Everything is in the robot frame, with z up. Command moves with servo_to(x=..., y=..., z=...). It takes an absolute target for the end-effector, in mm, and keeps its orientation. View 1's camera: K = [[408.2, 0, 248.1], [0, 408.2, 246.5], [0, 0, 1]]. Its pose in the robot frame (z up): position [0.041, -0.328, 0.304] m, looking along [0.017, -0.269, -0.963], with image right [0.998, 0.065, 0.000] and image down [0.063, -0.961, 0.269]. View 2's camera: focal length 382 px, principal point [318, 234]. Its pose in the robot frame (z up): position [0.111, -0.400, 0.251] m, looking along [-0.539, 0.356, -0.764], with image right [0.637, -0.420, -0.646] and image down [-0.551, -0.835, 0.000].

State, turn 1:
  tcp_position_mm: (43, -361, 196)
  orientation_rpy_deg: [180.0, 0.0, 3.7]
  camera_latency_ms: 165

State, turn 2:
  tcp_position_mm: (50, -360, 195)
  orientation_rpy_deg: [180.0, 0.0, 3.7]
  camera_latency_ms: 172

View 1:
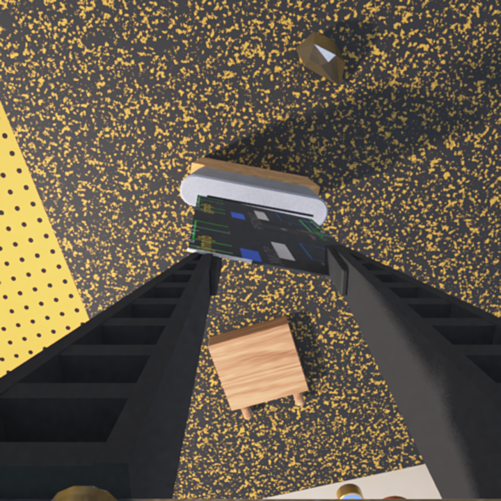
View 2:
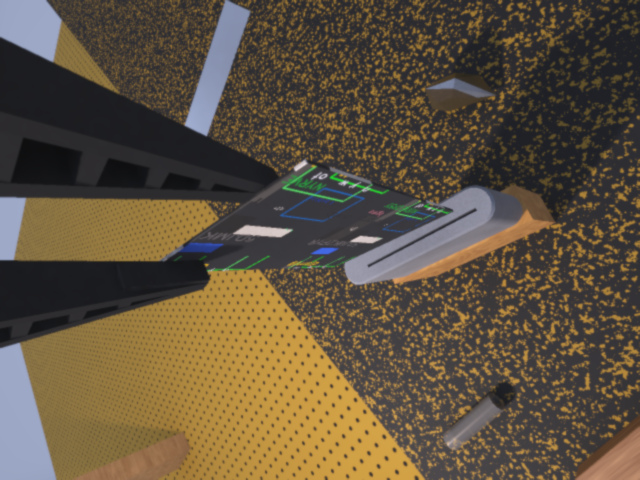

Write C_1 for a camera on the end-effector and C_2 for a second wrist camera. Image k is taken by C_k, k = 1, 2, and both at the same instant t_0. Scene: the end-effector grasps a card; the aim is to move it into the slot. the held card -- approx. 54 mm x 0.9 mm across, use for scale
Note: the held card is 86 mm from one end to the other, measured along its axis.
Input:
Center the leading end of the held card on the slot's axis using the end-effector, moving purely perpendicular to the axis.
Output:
servo_to(x=53, y=-362, z=195)

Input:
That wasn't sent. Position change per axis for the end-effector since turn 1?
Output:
(7, 1, -1)

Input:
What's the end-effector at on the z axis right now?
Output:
195 mm
